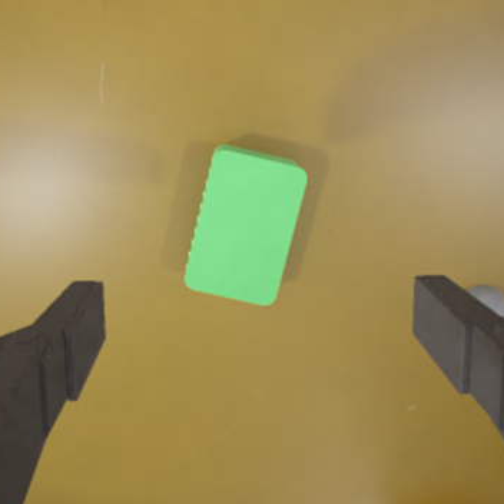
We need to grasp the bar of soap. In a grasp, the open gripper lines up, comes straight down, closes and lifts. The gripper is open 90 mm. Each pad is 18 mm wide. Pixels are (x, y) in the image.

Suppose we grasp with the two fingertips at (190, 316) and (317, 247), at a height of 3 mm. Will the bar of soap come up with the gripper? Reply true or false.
false
